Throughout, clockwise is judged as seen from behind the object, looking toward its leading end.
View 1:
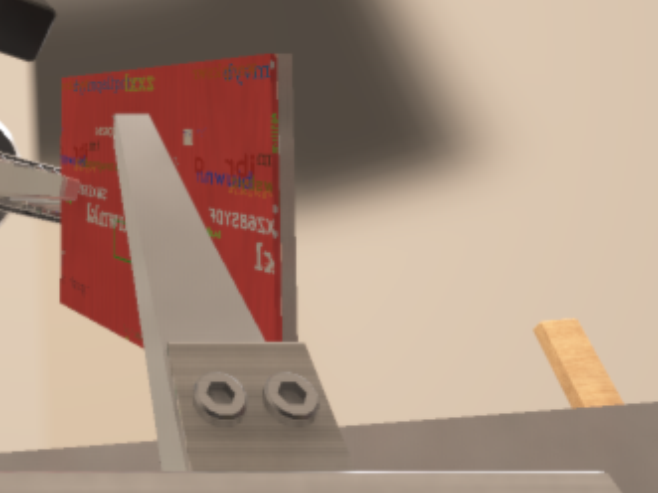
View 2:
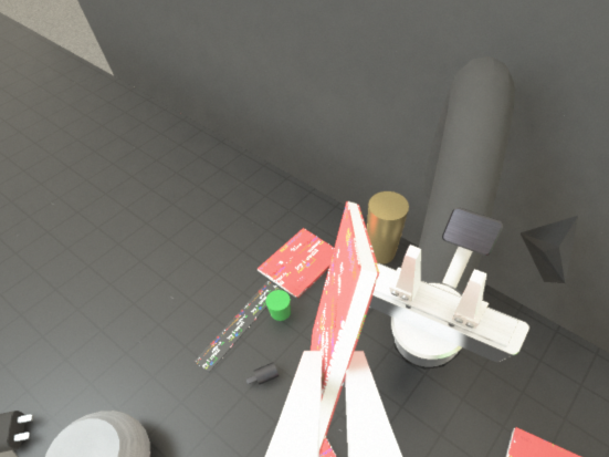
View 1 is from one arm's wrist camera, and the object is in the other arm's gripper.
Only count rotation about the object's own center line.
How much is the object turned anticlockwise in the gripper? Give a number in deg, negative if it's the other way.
-14
